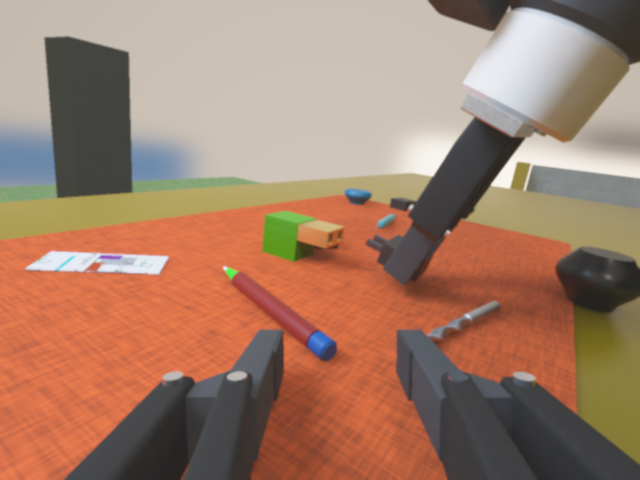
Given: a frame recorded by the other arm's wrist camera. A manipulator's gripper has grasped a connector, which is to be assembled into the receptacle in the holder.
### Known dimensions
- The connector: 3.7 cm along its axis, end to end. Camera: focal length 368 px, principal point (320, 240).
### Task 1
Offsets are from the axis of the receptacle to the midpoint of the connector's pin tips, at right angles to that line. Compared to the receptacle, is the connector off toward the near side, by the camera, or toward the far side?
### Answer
Toward the far side, 4.4 mm.

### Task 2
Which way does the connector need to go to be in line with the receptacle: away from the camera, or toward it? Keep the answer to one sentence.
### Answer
It needs to go toward the camera.

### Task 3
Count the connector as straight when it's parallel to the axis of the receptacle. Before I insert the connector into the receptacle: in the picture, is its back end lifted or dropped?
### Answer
Dropped

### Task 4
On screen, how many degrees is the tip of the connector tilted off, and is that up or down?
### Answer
12°, up

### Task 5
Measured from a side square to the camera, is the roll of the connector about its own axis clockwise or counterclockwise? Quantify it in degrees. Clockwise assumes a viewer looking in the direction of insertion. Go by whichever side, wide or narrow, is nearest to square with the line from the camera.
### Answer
Counterclockwise, 22°
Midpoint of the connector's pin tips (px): (371, 239)
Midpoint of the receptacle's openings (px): (335, 237)
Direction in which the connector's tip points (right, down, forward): [-0.81, -0.43, 0.39]
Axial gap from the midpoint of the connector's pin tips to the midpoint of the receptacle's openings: 22.3 mm
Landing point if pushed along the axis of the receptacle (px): (340, 231)
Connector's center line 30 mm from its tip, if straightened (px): (416, 251)
